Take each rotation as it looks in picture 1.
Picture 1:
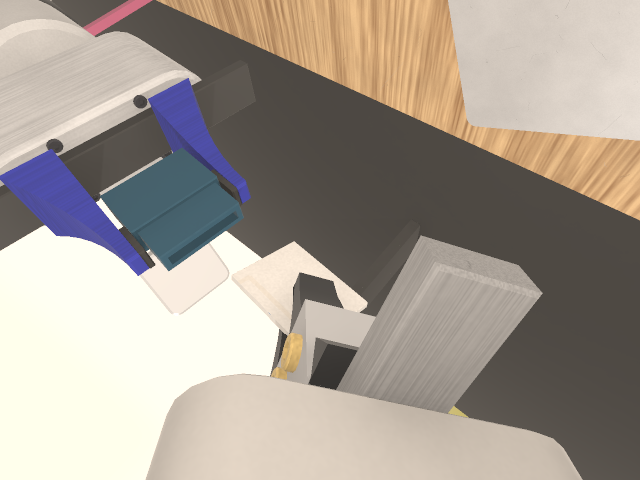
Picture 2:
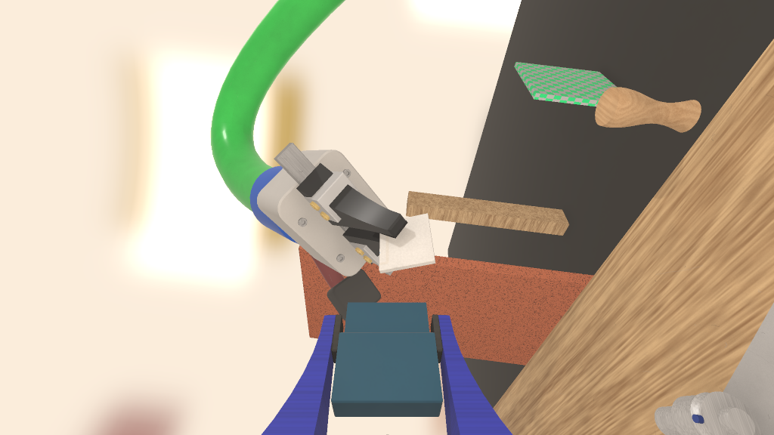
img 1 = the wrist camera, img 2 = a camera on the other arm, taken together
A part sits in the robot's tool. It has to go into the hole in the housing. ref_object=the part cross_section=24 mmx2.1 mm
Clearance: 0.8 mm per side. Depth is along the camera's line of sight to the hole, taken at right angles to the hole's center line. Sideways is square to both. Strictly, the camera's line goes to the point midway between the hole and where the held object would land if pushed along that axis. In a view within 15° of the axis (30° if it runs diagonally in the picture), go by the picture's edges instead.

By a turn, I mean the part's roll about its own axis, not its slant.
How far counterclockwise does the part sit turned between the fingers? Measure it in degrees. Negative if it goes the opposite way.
+18
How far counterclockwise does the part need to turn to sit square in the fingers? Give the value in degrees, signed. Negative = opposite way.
-18
